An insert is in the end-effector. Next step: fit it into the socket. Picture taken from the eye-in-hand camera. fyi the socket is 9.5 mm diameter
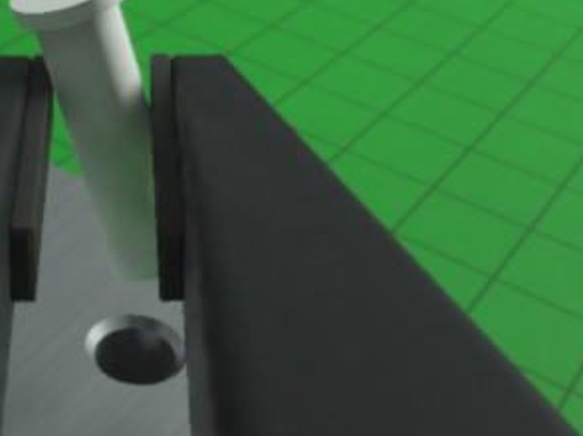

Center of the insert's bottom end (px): [151, 255]
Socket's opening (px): [136, 348]
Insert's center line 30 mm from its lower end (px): [73, 9]
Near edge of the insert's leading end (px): [148, 281]
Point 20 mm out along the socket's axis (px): [153, 194]
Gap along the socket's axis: 14 mm
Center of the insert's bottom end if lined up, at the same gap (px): [148, 245]
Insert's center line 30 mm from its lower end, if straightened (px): [179, 5]
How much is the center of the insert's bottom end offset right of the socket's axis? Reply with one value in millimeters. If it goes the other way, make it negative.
1
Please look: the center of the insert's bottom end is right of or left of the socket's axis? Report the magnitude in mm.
Right, 1 mm
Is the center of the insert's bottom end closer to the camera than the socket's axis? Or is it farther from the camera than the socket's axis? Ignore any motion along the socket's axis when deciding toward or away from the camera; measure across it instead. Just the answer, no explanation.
Closer
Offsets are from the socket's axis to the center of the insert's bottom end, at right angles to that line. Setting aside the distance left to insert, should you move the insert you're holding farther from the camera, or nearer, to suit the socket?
Farther
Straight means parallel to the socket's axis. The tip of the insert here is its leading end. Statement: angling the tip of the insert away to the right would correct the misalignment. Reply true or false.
false
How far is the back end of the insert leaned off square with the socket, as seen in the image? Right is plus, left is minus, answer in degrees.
-22°
